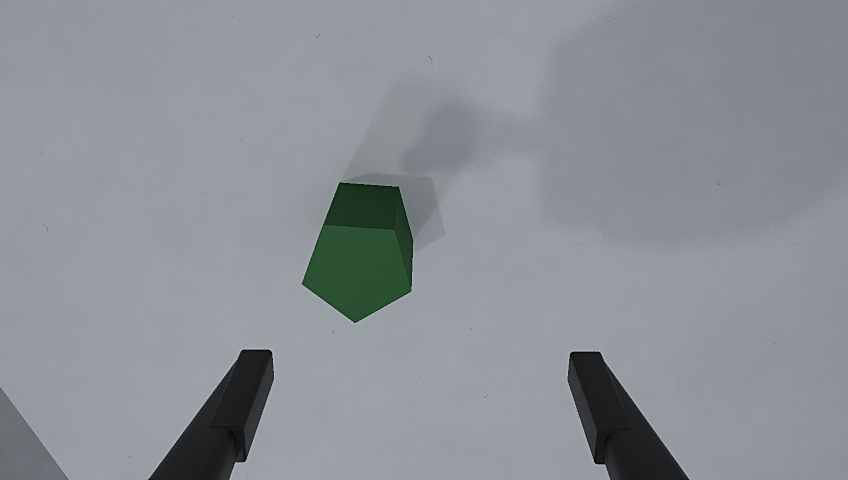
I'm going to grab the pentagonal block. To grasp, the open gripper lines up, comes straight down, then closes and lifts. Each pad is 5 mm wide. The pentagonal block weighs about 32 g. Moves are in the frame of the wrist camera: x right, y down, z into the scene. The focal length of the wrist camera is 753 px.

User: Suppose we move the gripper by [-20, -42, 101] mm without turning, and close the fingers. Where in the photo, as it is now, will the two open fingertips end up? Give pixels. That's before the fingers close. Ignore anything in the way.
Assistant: [274, 197] and [455, 198]

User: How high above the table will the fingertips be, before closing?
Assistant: 13 mm

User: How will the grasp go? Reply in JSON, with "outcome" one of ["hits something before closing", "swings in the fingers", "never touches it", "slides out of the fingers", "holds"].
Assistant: {"outcome": "holds"}

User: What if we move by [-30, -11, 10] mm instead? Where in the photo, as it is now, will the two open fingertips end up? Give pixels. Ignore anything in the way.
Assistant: [150, 308] and [426, 310]

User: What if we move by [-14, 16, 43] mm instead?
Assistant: [253, 398] and [485, 399]

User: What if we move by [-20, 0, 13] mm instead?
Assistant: [198, 355] and [470, 356]

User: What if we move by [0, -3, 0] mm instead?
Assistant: [274, 351] and [568, 353]

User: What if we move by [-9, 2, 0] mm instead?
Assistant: [232, 373] and [526, 375]

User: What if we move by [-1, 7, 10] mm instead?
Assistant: [280, 389] and [557, 390]

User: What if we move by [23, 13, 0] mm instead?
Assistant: [381, 427] and [676, 429]
